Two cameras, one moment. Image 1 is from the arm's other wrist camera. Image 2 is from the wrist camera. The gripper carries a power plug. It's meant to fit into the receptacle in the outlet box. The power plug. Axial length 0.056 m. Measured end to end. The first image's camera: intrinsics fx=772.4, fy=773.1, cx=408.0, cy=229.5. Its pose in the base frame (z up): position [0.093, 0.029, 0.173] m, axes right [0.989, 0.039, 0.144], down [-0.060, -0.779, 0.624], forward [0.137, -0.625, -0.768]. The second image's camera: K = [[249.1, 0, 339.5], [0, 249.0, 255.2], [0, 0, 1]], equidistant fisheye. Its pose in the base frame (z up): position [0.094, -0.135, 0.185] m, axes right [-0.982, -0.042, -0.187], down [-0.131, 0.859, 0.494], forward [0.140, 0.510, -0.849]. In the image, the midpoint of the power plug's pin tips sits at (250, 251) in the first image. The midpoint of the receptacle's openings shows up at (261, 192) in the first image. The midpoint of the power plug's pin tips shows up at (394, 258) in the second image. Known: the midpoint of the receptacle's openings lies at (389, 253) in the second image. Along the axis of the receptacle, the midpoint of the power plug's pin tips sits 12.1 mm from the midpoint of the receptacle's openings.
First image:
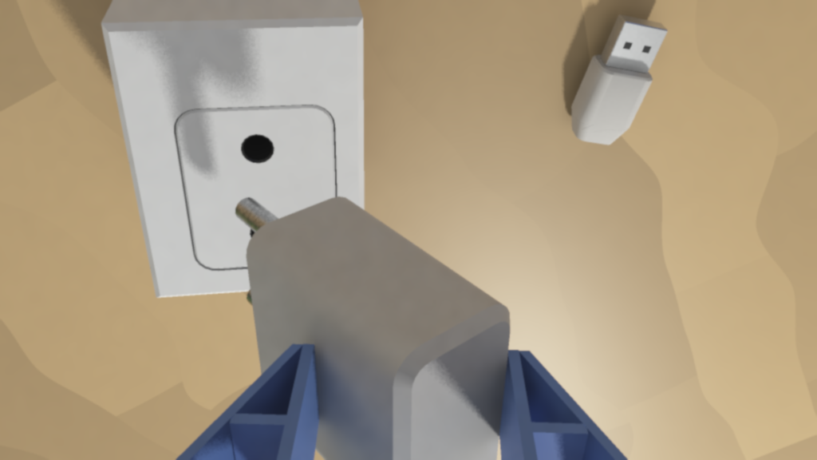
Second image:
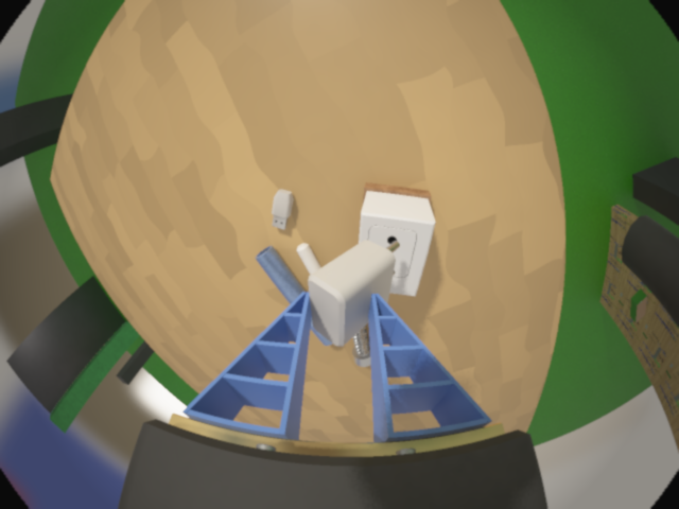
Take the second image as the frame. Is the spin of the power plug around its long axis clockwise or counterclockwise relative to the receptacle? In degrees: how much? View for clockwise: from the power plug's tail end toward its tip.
Counterclockwise, 1°
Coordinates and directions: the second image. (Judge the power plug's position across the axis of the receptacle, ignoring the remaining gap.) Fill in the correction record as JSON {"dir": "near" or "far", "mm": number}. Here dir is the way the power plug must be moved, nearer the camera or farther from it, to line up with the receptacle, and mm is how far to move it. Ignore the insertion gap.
{"dir": "far", "mm": 4.9}
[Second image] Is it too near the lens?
Yes
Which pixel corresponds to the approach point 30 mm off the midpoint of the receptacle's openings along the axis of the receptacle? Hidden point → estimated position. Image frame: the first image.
(260, 289)
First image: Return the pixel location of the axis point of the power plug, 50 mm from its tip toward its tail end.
(428, 407)
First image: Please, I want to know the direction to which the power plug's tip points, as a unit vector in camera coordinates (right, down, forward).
[-0.64, -0.43, 0.64]
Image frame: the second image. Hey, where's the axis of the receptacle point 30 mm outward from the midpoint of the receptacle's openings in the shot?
(388, 285)
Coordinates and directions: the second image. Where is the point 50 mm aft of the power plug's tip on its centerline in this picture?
(334, 308)
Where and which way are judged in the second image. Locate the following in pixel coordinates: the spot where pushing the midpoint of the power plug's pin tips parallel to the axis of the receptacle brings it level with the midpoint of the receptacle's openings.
(394, 246)
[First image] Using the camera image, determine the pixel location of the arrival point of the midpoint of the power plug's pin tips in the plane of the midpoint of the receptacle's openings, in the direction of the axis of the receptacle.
(251, 216)
